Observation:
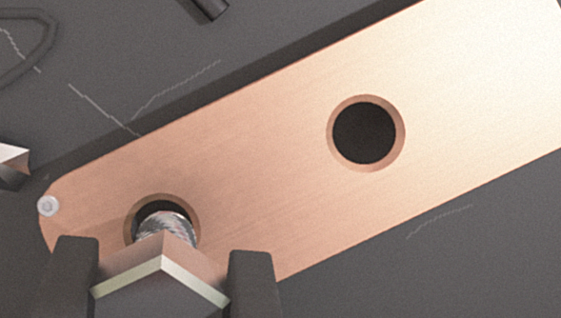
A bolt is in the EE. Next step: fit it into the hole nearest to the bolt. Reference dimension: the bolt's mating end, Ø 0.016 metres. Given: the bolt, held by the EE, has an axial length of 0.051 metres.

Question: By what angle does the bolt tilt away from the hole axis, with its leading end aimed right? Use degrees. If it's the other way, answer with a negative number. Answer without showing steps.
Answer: 0
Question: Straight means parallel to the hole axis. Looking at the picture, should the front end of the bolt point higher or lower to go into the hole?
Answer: lower
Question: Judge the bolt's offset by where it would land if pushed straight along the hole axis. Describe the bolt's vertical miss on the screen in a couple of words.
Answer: Too far down
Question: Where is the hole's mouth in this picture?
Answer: (161, 231)
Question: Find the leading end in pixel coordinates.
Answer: (166, 239)
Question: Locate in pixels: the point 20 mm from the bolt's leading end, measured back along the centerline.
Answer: (163, 269)
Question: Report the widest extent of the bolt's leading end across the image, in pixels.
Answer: 55 px
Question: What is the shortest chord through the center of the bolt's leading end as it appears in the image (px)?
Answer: 54 px
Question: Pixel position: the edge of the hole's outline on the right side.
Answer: (193, 232)
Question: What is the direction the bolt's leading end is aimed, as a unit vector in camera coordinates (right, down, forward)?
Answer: [0.03, -0.07, 1.00]
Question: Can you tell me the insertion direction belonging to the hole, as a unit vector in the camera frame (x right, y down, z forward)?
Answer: [0.03, 0.00, 1.00]
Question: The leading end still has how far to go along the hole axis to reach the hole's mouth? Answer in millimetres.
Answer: Hard to tell when looking along the axis: probably 0 to 8 mm. A side view would help.
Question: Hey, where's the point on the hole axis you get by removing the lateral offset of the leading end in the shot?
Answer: (160, 237)
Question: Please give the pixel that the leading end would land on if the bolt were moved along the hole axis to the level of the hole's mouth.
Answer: (166, 234)
